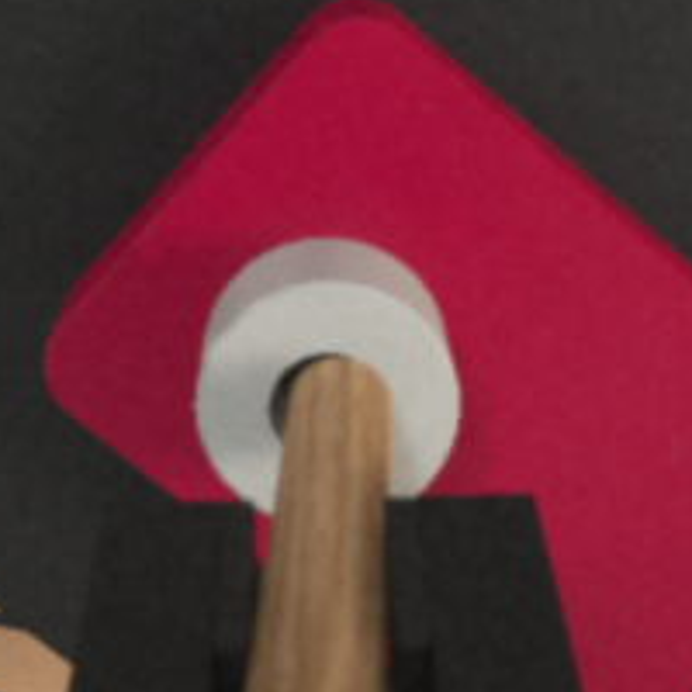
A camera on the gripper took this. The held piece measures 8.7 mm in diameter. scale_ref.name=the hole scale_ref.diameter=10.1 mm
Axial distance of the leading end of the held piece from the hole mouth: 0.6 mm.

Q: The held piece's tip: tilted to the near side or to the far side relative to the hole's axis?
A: near side

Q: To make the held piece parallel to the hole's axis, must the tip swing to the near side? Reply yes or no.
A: no

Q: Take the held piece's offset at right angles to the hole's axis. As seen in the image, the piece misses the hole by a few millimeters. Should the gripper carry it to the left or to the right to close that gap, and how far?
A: To the left, 1.1 mm

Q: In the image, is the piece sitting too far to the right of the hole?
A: Yes

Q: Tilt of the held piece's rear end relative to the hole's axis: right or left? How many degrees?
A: 4 degrees left

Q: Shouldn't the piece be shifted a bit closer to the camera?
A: No
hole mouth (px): x=327, y=408
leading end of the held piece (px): x=340, y=404
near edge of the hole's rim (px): x=324, y=353
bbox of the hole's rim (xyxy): [268, 353, 386, 463]
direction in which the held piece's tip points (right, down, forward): [0.06, -0.29, 0.95]
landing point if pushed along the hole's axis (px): x=340, y=401
